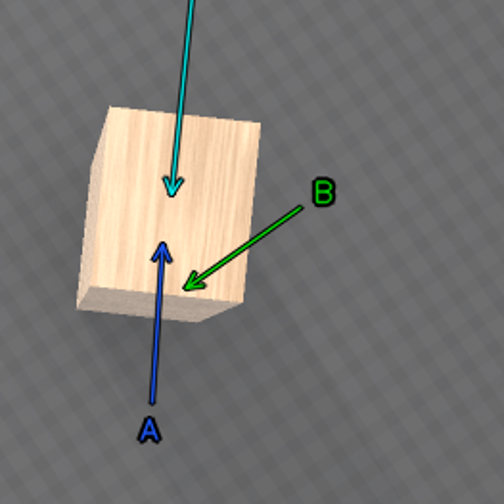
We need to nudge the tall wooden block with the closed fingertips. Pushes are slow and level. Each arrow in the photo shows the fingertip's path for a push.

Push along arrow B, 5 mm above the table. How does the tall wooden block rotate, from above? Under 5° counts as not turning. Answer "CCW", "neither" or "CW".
CW
